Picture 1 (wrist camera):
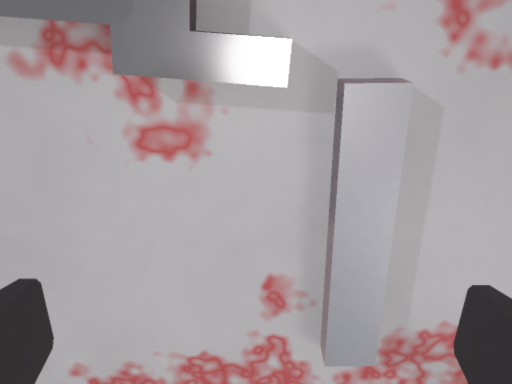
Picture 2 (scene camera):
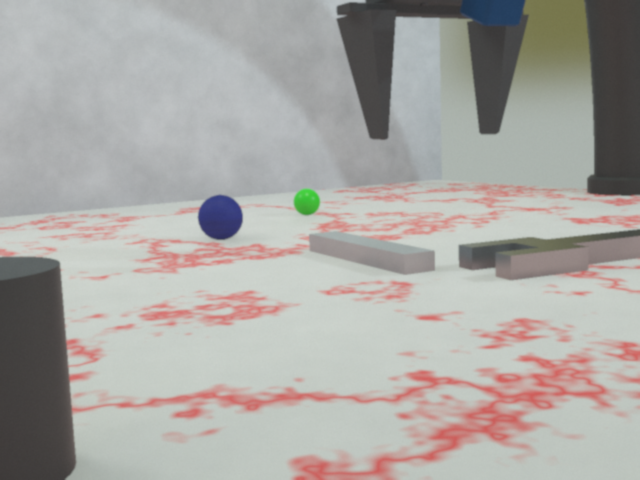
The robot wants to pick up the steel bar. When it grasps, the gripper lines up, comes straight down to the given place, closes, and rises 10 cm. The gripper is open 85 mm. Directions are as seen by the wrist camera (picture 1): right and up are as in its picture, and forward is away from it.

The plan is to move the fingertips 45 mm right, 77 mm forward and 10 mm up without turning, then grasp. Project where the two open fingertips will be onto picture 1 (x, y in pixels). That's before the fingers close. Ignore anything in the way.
(261, 229) and (473, 232)

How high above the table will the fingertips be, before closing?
6 mm

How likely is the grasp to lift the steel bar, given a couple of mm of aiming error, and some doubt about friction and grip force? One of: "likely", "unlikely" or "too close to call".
likely

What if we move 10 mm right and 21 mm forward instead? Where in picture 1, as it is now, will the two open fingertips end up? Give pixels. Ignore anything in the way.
(127, 286) and (456, 291)

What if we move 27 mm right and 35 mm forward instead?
(202, 275) and (492, 279)
